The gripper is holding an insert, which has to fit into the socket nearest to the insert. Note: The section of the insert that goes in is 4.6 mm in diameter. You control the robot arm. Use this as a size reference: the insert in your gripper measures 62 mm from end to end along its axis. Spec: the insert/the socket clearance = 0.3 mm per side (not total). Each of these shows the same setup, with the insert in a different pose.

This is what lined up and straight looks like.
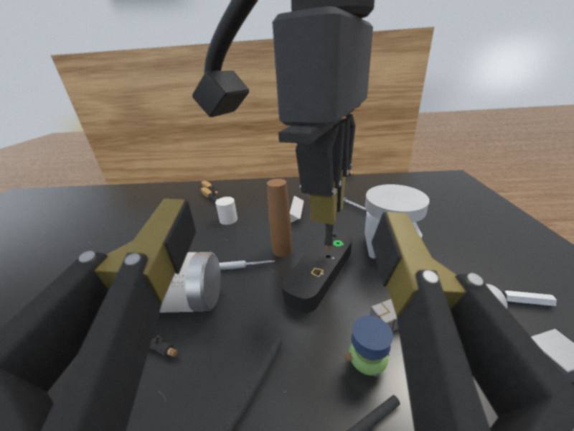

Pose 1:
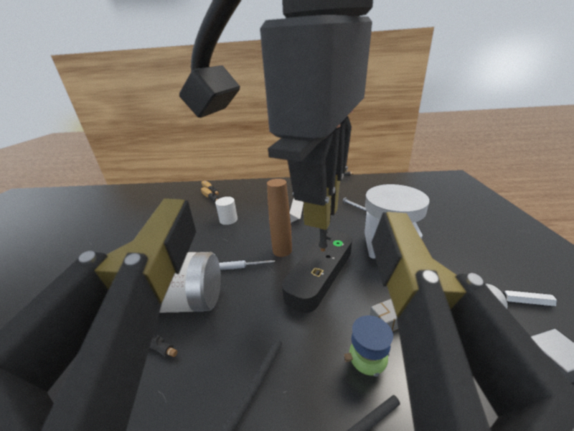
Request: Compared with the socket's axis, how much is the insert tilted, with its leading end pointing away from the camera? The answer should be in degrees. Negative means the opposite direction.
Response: 4

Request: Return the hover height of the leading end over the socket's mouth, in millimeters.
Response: 9.9 mm

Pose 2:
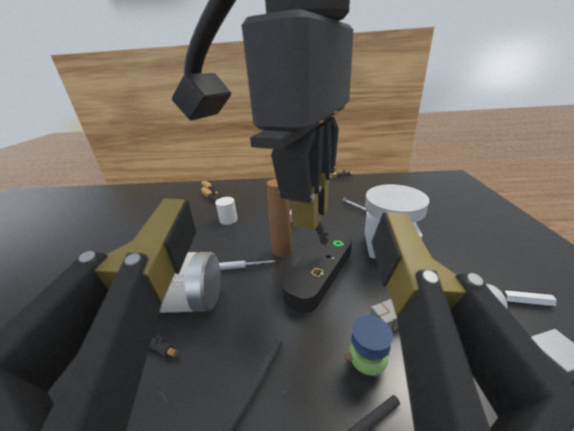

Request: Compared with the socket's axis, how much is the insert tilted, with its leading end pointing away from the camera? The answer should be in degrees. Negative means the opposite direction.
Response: 11

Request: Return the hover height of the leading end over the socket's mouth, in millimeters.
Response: 12.2 mm

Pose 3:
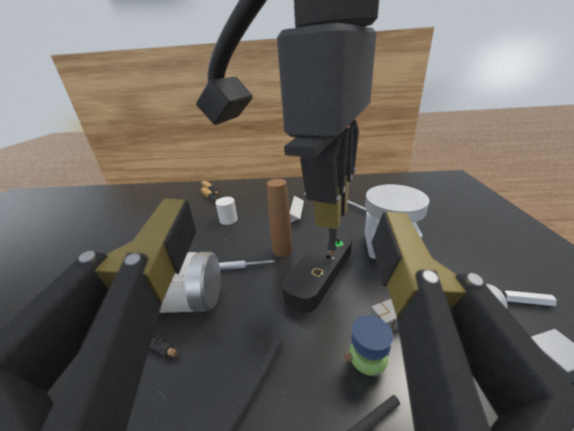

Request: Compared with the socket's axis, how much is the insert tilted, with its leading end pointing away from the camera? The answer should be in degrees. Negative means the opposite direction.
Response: -3

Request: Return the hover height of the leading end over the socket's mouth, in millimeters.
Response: 5.0 mm

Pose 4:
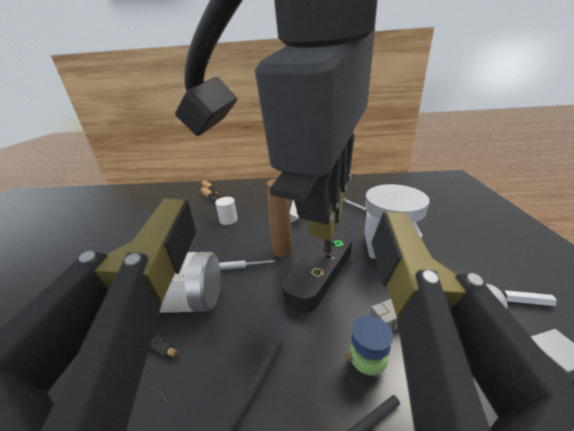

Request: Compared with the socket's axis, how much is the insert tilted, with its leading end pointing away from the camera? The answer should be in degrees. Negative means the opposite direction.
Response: 12

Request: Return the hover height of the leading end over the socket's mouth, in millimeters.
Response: 2.5 mm

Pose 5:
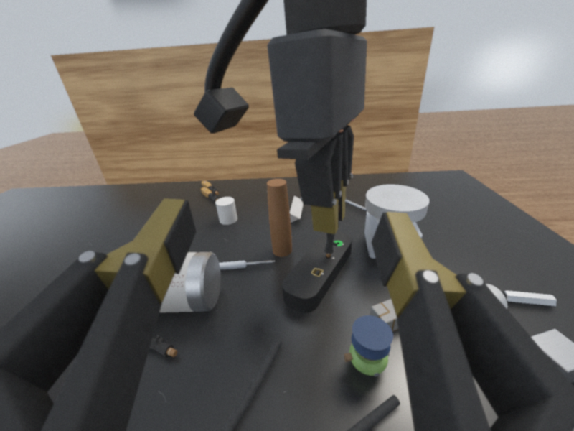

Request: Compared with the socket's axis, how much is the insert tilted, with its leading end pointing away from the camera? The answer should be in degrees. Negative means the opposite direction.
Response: 2

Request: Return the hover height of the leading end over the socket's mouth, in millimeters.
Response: 1.1 mm

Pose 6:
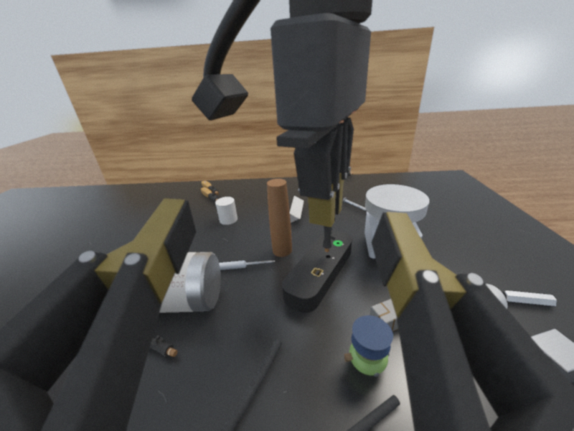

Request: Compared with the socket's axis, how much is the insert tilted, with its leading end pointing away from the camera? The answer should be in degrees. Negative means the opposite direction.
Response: 0

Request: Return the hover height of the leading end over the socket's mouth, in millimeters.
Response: 7.5 mm

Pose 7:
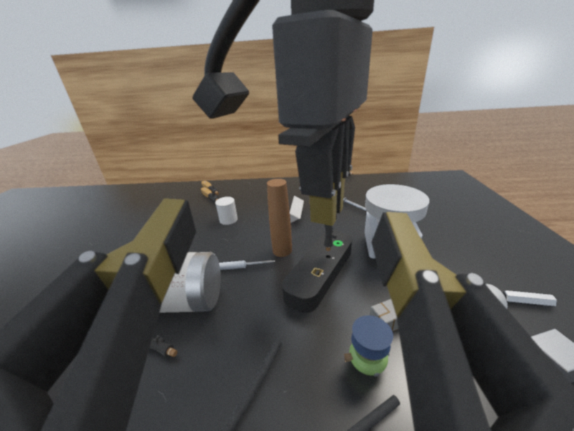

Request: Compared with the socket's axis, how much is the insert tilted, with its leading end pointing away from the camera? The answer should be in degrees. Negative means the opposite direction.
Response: 0

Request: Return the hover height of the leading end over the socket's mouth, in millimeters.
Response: 8.8 mm
